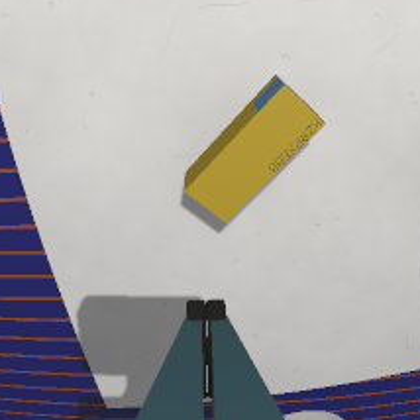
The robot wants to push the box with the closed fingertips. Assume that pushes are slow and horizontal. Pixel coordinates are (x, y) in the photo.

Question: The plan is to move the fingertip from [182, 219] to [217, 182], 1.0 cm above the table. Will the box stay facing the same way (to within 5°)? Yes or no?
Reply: Yes
